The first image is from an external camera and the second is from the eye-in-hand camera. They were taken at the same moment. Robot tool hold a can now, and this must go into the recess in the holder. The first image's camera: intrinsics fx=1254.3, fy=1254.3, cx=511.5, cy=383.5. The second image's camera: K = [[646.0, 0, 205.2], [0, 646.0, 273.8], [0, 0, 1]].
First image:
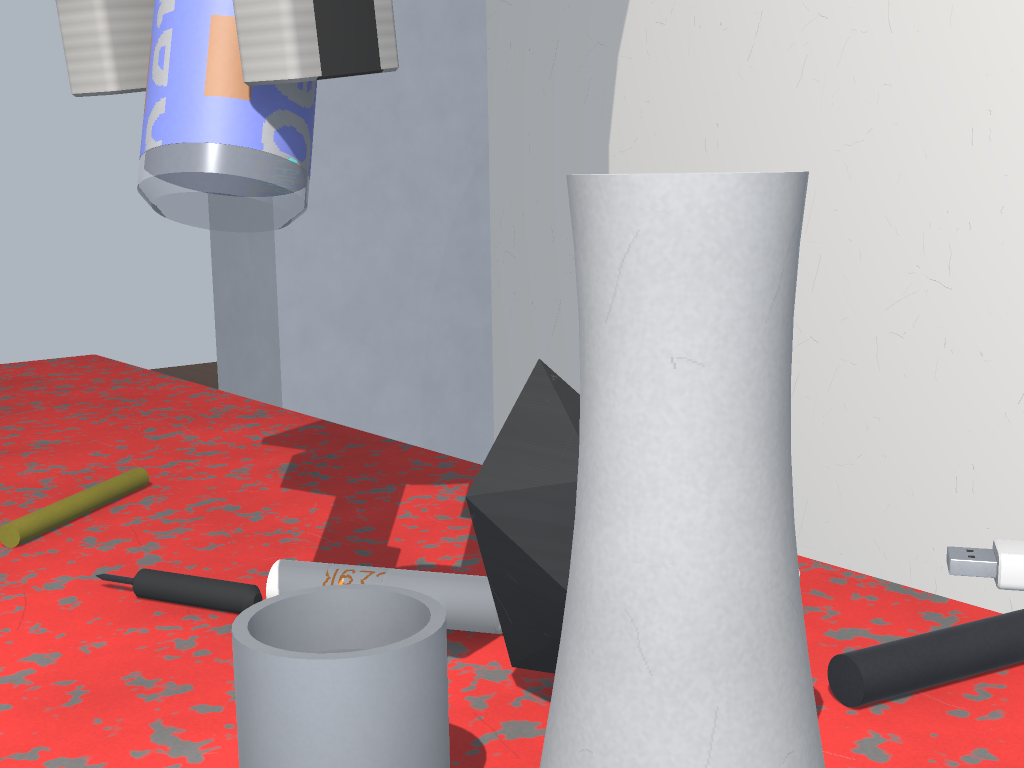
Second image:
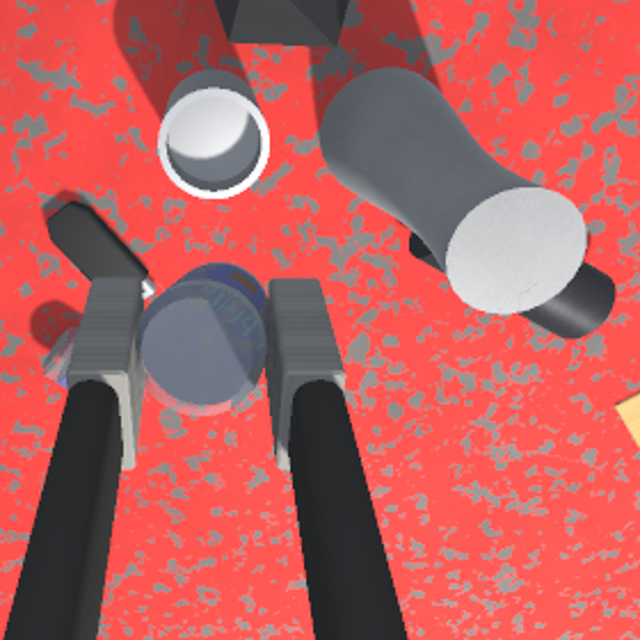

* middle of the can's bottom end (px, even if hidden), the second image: [220, 310]
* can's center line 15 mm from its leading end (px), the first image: [231, 108]
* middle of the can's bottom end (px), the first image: [222, 213]
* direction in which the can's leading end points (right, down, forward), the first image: [-0.05, 0.99, -0.16]
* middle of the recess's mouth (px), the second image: [213, 145]
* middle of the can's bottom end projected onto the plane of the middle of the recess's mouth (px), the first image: [246, 665]
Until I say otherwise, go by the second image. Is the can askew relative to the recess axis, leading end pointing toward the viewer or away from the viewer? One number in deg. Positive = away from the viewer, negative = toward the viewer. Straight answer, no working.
18
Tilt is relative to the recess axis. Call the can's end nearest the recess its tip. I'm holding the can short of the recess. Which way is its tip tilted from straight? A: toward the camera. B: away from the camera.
B
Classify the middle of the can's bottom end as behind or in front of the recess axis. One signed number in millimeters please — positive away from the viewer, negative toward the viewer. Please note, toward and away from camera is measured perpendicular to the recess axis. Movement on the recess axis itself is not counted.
22
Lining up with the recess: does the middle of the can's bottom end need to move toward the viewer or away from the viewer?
toward
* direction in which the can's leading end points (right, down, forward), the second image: [0.12, -0.12, 0.98]
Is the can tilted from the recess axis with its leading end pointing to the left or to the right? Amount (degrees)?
right, 6 degrees
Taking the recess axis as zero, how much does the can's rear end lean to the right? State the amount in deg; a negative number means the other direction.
-6
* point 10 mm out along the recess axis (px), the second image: [214, 154]
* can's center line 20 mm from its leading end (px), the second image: [209, 329]
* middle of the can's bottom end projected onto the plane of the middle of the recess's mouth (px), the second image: [216, 213]
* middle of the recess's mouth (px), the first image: [340, 618]
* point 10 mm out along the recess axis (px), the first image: [337, 558]
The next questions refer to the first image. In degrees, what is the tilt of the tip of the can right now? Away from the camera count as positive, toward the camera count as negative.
-18°
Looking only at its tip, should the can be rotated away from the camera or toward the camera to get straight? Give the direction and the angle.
Away from the camera, 18°
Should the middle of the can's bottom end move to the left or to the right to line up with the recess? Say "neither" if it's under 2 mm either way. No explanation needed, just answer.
right
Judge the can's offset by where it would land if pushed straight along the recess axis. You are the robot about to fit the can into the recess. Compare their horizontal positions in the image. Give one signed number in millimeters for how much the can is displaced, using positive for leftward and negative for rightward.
+14 mm
